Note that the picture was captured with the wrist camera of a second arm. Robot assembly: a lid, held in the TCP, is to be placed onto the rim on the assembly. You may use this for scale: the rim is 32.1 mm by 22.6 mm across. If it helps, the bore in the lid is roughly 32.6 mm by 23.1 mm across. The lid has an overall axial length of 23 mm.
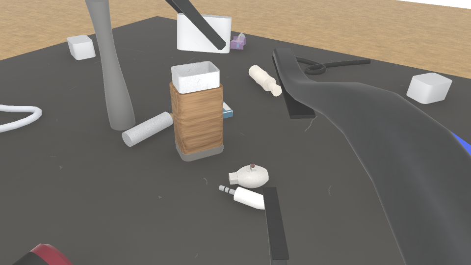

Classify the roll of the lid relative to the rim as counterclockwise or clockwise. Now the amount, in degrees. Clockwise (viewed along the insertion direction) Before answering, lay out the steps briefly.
Across its bottom, its midline runs from (178, 47) to (229, 50)
Matched to the rim, that would run from (179, 48) to (227, 49)
So it's rolled about 25° clockwise
Answer: Clockwise, 25°
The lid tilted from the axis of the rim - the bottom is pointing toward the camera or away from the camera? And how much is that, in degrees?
Toward, 10°
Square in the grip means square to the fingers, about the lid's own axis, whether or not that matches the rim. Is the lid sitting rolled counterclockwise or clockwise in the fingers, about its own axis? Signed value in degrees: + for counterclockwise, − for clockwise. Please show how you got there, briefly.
Across its bottom, its midline runs from (178, 47) to (229, 50)
Square in the fingers, that would run from (179, 48) to (226, 49)
So it's rolled about 25° clockwise
Answer: -25
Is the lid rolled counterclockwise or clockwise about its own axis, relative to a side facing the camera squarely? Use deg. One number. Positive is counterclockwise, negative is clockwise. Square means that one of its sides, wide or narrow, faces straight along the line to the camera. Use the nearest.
-4
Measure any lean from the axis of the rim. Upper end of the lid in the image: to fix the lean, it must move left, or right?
left
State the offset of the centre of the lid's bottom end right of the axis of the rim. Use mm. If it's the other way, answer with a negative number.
7.2
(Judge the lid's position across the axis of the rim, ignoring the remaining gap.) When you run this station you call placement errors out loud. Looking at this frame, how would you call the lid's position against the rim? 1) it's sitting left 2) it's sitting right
2
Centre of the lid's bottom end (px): (204, 48)
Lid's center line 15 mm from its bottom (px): (204, 27)
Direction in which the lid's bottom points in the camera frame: [-0.08, 0.92, 0.39]
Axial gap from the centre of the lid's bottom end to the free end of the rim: 14.0 mm
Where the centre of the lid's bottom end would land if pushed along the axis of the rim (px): (204, 67)
